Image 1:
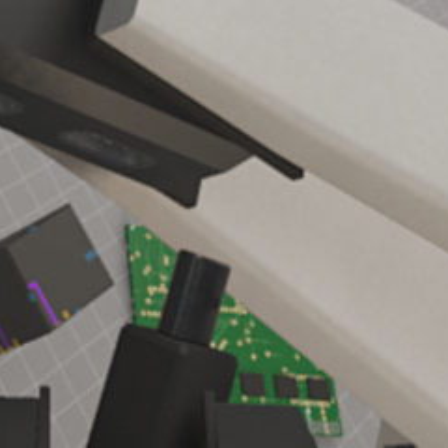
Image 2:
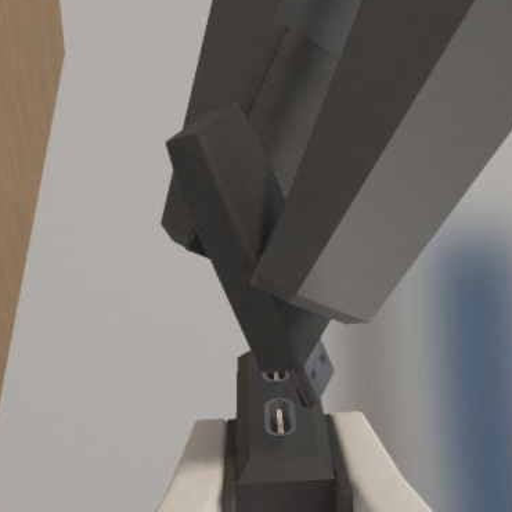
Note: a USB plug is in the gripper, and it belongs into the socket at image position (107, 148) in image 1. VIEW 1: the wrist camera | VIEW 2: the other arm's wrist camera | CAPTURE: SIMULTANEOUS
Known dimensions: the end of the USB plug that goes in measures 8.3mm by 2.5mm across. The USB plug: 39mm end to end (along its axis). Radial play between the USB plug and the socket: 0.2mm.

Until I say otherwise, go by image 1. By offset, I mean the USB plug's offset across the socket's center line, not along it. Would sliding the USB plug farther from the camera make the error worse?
Yes
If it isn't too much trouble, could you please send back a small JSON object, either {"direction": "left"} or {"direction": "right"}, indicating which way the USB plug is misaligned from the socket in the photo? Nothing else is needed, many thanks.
{"direction": "right"}
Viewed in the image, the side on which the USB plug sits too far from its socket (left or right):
Right
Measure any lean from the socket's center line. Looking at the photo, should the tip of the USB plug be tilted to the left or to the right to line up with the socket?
To the left.
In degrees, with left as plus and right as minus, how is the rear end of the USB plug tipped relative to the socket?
+12°
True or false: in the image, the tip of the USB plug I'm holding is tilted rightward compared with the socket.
True
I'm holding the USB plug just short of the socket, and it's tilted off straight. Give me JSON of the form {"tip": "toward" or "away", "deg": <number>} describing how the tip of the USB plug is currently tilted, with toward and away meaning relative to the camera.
{"tip": "toward", "deg": 17}
